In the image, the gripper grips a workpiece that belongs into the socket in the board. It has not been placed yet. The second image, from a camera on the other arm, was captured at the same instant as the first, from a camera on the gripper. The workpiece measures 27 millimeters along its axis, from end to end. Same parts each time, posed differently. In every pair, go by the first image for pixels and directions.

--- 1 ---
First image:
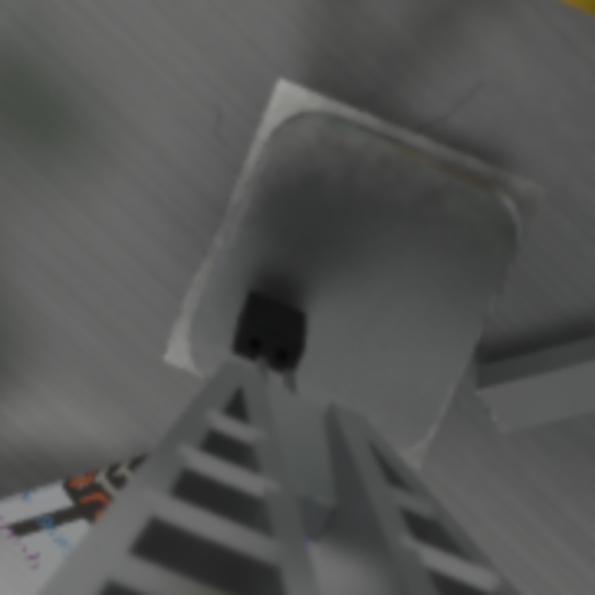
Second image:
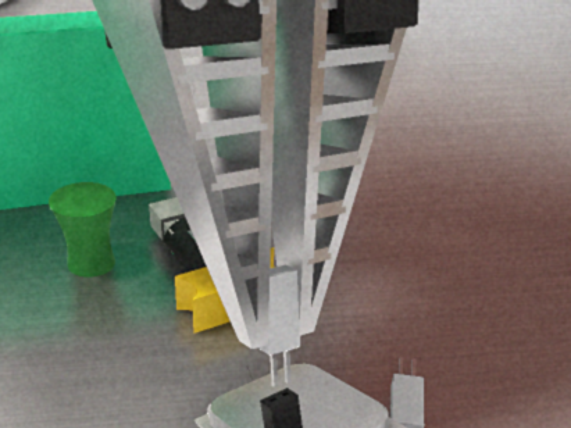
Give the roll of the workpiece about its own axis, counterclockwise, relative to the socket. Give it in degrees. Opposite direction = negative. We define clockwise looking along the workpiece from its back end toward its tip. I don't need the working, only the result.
-2
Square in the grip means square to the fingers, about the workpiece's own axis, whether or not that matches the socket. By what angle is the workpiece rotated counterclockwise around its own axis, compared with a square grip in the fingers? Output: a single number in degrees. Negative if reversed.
0
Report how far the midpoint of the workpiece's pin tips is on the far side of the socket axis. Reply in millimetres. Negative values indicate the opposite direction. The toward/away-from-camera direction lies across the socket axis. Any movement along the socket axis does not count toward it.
0.5
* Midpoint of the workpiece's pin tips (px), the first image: (274,367)
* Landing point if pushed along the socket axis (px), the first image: (275,356)

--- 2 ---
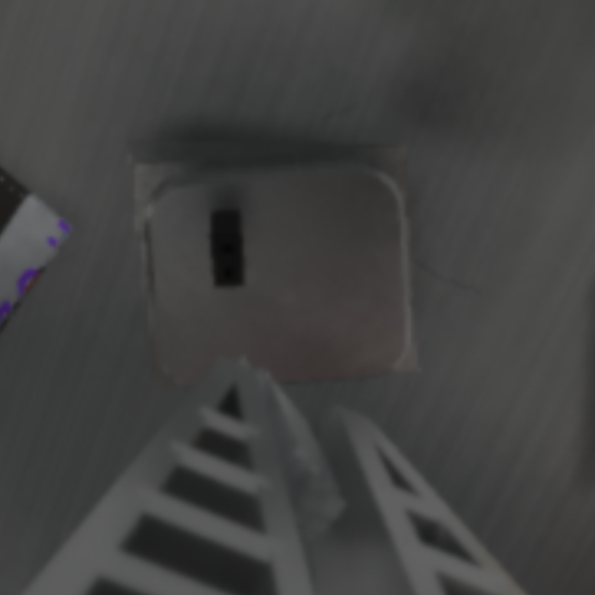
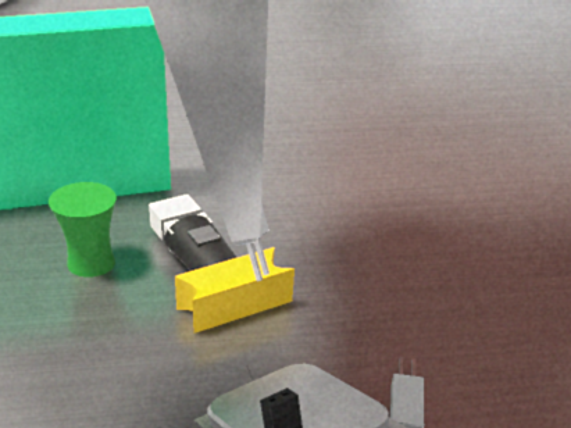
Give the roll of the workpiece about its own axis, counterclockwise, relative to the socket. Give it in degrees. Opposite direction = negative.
32
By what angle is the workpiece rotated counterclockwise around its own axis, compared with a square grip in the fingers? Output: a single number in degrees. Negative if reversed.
-29
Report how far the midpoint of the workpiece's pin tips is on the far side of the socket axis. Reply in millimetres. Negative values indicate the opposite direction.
2.0
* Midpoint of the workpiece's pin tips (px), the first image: (252,372)
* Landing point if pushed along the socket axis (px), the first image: (247,274)

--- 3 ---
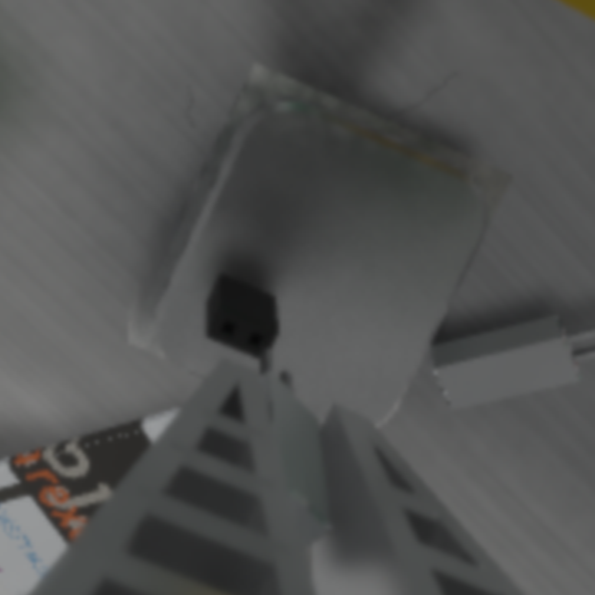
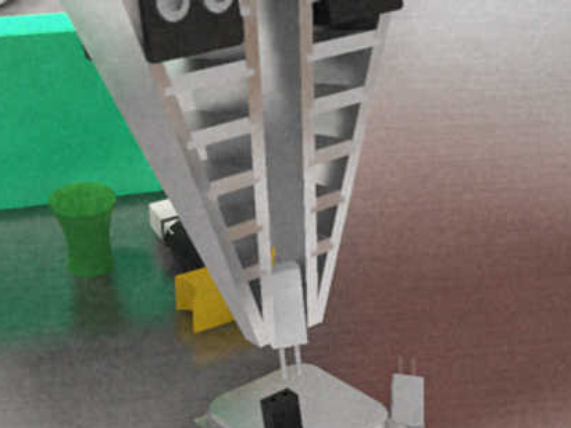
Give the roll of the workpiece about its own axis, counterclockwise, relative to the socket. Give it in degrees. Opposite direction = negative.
-25
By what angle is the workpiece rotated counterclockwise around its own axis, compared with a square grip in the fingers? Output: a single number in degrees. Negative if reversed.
-25
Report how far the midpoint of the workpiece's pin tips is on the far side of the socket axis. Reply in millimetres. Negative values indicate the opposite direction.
2.1
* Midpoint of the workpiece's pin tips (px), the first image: (275,364)
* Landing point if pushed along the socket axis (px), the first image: (274,349)

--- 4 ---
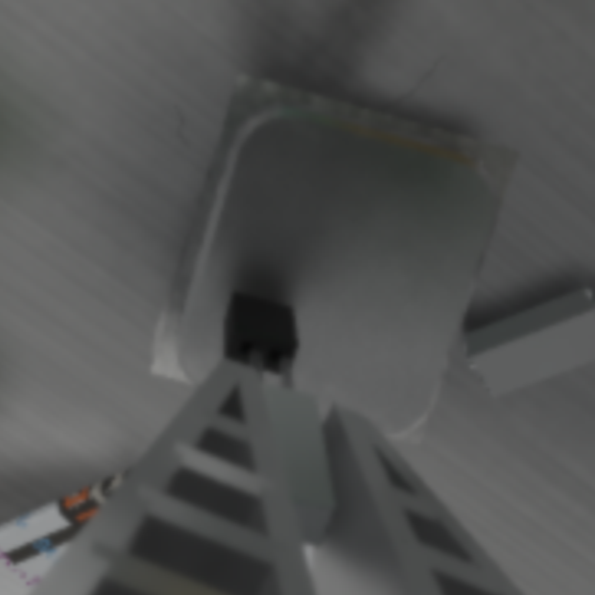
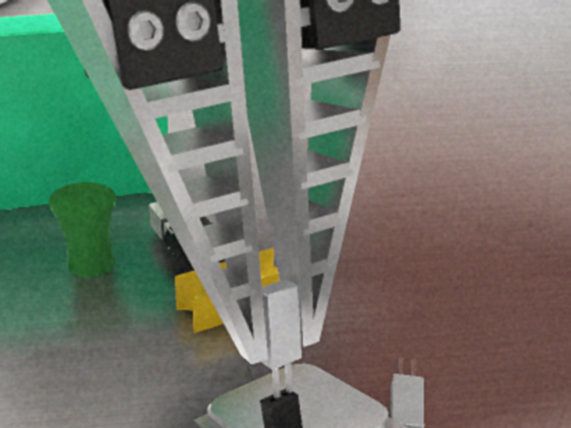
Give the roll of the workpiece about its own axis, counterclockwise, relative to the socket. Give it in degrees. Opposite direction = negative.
2
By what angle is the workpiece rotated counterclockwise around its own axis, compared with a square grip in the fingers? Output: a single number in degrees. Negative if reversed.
10
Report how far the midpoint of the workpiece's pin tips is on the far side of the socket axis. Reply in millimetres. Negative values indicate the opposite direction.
0.6
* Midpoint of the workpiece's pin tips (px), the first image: (270,358)
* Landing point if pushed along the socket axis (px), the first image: (270,356)

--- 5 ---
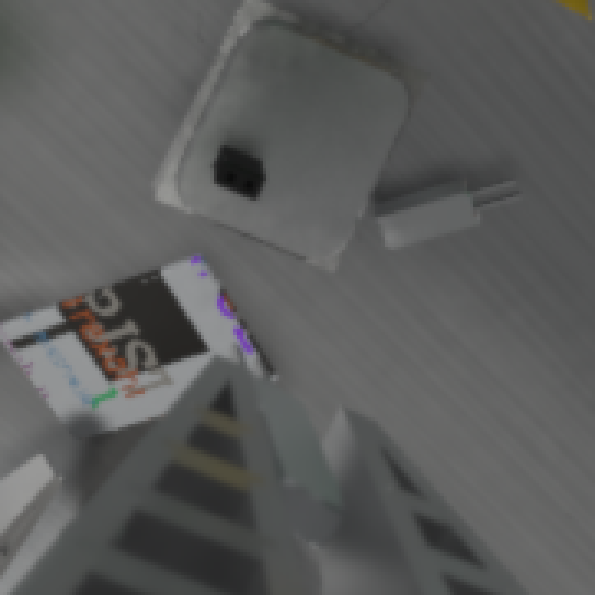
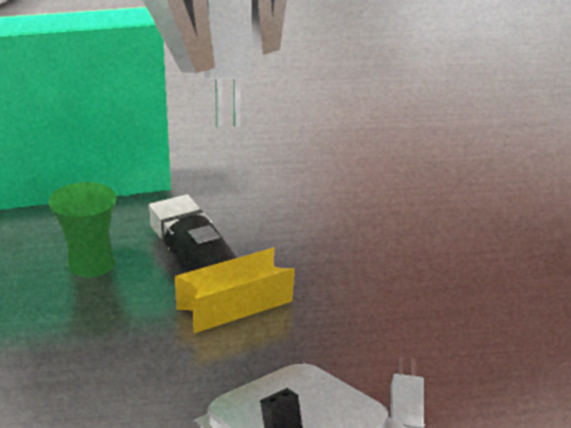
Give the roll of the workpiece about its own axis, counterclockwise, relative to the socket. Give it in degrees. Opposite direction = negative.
-14
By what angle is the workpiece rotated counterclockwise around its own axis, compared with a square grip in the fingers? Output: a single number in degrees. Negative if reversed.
-14
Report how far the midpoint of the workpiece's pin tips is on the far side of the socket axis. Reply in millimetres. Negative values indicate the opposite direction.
-0.9
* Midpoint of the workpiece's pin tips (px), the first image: (245,355)
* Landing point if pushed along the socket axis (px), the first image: (226,178)
